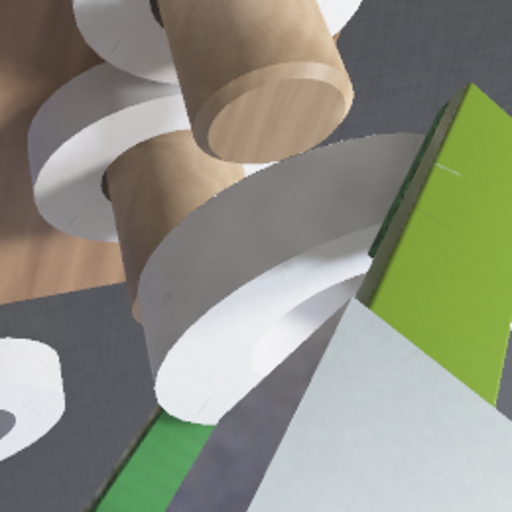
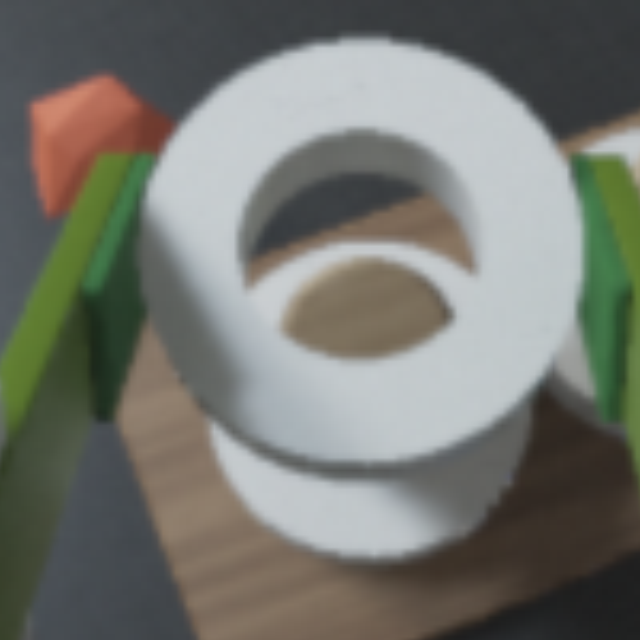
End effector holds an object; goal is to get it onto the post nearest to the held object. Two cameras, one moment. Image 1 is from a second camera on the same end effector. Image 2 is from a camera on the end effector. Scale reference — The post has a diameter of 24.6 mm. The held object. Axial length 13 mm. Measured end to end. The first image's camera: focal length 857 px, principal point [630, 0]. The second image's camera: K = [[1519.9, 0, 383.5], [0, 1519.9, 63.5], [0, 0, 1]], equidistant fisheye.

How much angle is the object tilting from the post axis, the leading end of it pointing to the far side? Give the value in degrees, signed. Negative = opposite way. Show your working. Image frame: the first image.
If it were straight, the object would be seen about 62° from end-on
It's seen about 62° from end-on
Its tail end leans 62 - 62 = 0°
=> 0
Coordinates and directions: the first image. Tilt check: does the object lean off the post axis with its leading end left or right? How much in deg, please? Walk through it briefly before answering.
Leading end at [328, 241]
10 mm back along its center line: [348, 301]
If it were straight, that would be at [349, 301]
The difference has a component of 0.2 px left
At about 7.8 px/mm, that's 0.2 / 7.8 = 0.0 mm
Its tail end leans asin(0.0 / 10) = 0° that way
=> 0°
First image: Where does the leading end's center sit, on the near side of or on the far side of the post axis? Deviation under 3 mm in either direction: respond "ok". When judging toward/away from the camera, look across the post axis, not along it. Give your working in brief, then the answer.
The first image: leading end at [328, 241], post at [279, 122]
The second image: leading end at [362, 278], post at [368, 339]
Let g be the gap along the axis, d the offset away from the first image's camera, and s the offset to the right in the first image
s ≈ 1.1 mm
In the first image it looks 18.7 mm out along the axis: 0.81 g + 0.59 d = 18.7
In the second image it looks -0.5 mm across the axis (right is positive): 0.7 d - 0.71 s = -0.5
Solving: g = 22.8 mm, d = 0.4 mm
=> ok
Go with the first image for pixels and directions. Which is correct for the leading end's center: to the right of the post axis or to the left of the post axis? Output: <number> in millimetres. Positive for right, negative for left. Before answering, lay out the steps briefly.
Leading end at [328, 241], post at [279, 122]
Gap along the axis ≈ 22.9 mm
Pushed straight on, it lands at [286, 121]
Its miss has a component of 7.2 px right
Scale that way ≈ 6.79 px/mm
Offset = 7.2 / 6.79 = 1.1 mm
=> 1.1
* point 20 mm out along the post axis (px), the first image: [315, 227]
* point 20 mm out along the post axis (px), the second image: [366, 294]
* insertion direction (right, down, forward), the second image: [0.00, 0.44, 0.90]
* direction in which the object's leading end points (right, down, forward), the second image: [0.00, 0.44, 0.90]
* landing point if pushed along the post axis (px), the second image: [364, 332]
